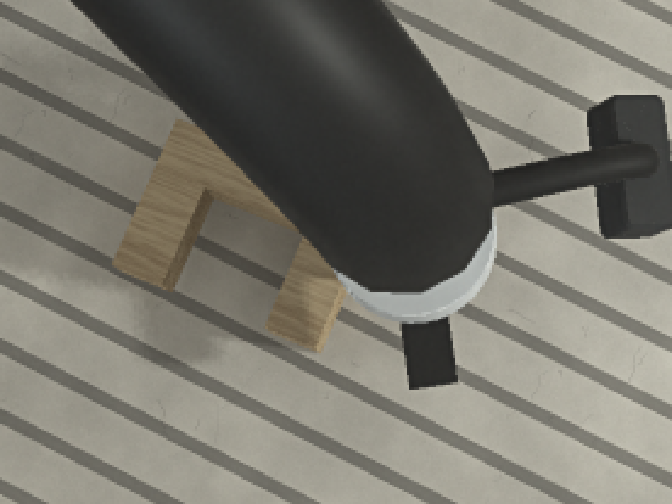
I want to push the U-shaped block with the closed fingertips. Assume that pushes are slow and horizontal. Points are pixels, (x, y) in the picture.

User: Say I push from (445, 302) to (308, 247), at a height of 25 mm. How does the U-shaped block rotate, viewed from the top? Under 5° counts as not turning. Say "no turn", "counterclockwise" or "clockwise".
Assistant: no turn

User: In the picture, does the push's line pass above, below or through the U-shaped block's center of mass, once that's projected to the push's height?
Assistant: Through it

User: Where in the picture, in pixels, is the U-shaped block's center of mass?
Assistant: (254, 224)
